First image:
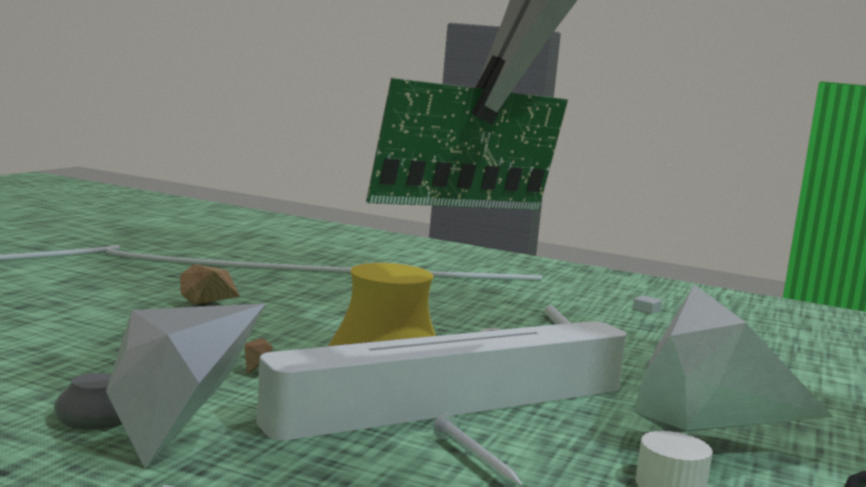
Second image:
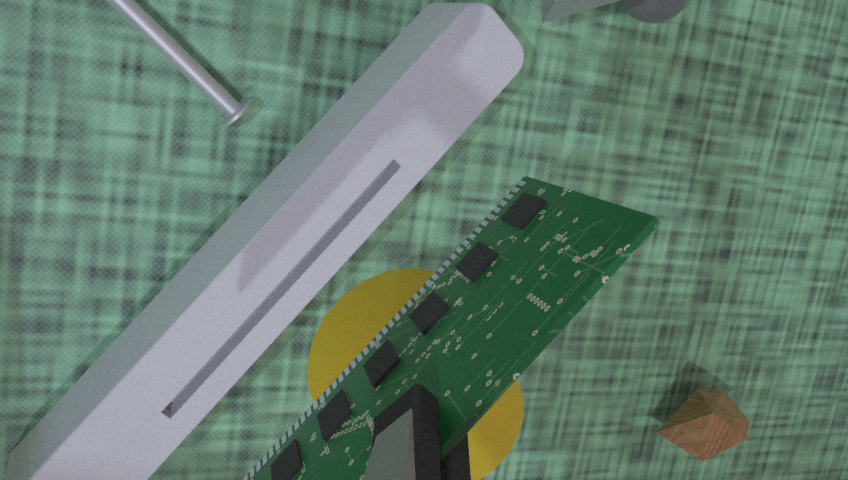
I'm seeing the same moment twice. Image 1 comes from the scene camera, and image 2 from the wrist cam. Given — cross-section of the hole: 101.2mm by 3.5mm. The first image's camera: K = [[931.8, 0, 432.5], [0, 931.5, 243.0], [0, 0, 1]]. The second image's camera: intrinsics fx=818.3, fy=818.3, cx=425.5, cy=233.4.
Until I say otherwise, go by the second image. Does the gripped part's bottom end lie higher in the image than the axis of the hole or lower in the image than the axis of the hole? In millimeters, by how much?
Higher, 9.7 mm
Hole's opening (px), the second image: (283, 287)
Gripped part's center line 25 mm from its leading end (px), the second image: (396, 381)
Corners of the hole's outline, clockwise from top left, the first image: (368, 348), (534, 331), (537, 333), (372, 350)
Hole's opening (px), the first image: (457, 340)
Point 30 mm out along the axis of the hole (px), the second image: (308, 322)

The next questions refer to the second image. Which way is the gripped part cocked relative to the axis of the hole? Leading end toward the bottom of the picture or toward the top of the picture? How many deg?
Down, 5°

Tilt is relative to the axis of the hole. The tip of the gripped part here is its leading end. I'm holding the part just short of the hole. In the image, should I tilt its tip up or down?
Up
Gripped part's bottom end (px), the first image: (457, 206)
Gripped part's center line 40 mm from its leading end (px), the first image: (475, 126)
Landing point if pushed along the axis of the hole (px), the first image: (444, 344)
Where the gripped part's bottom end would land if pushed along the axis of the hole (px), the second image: (298, 254)

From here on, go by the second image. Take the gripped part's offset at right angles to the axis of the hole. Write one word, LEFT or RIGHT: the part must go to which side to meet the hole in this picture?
LEFT

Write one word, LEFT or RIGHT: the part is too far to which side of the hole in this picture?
RIGHT
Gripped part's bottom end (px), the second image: (374, 342)
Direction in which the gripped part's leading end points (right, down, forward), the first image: [-0.21, 0.92, 0.32]
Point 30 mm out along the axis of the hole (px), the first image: (463, 283)

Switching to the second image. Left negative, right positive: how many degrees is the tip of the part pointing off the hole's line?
9°

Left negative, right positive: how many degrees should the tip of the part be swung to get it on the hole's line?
-9°
